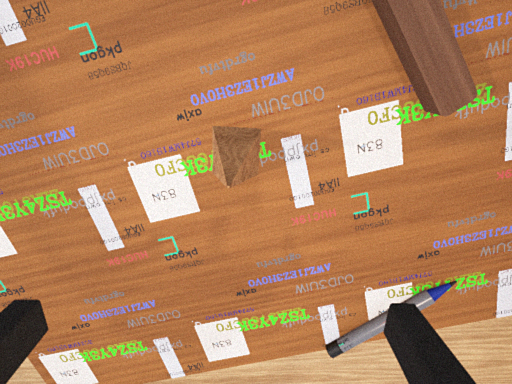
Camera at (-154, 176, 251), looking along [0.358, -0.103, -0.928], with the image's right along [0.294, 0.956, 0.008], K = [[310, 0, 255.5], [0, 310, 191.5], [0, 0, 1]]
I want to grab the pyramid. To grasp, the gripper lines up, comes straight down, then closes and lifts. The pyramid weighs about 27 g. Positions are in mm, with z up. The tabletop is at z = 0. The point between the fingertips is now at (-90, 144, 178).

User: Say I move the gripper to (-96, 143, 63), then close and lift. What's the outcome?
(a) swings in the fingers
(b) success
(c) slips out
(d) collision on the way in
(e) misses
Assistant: b

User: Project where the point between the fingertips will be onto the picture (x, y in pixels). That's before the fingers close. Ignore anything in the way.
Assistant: (231, 177)

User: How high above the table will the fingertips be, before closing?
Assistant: 63 mm

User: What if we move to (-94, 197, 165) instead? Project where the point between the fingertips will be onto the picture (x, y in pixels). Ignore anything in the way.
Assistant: (372, 239)

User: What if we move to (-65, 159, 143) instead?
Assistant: (277, 292)
